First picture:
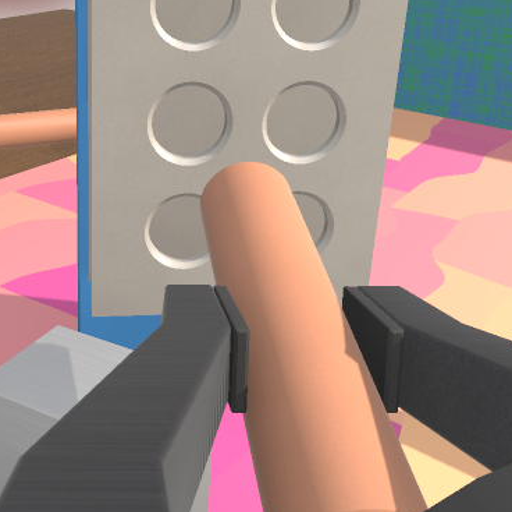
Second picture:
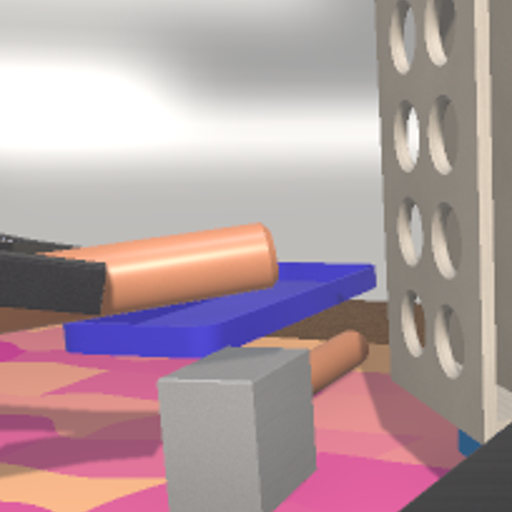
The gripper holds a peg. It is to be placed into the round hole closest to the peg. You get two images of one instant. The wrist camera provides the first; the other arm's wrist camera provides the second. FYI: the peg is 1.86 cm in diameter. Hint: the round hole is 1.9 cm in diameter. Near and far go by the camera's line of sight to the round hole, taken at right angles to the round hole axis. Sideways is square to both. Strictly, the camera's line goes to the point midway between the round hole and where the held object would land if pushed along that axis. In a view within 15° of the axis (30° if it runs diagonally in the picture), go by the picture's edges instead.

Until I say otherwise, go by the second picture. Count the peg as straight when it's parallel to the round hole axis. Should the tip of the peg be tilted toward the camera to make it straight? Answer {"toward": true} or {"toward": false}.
{"toward": false}
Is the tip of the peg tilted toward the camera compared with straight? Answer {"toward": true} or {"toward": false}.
{"toward": true}
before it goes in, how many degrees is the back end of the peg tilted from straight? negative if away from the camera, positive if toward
-4°
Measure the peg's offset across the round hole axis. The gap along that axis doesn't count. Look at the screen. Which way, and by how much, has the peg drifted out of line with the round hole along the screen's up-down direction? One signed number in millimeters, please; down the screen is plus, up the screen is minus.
+4.0 mm
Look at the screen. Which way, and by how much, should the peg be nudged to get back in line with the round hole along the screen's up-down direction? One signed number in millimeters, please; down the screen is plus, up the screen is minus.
-4.0 mm
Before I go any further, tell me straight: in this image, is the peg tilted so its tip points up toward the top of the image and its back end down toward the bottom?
Yes
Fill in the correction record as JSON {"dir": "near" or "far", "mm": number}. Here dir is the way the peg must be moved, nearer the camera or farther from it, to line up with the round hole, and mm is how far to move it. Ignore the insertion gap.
{"dir": "far", "mm": 4.2}
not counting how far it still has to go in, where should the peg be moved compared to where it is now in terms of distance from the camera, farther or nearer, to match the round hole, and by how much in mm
farther, 4.2 mm
